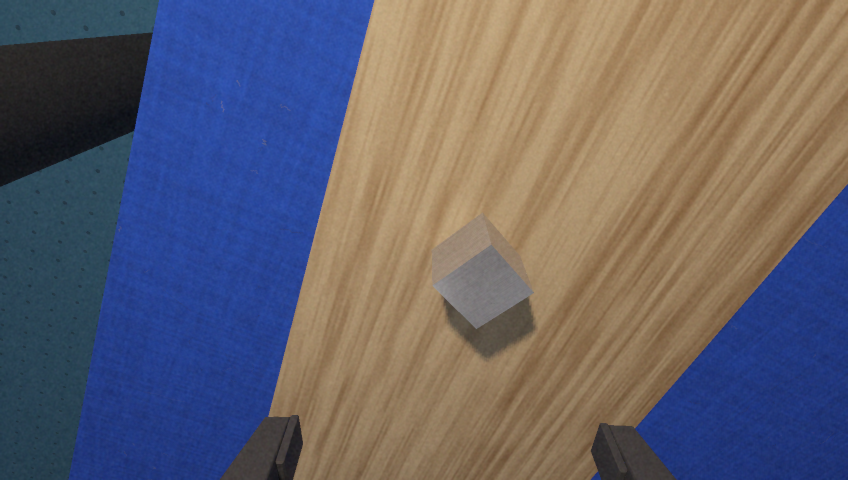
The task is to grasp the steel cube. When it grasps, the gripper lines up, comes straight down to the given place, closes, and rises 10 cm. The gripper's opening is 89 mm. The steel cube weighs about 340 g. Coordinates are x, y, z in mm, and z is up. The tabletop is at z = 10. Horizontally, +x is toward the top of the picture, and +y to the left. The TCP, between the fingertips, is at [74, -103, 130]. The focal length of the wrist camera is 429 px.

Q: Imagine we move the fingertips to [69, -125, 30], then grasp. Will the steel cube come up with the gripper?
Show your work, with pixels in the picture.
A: Open fingertips: [395, 267] and [568, 272]
Their height above the table: 20 mm
Way in: clear.
The fingers overlap it by 15 mm from their tips.
Width at the pads: 49 mm
Once gripped, the pads press on it head-on.
Weight: about 340 g
Center of mass: [479, 269], 2 mm horizontally from the middle of where it's gripped
The pads can hold that.
Answer: Yes.
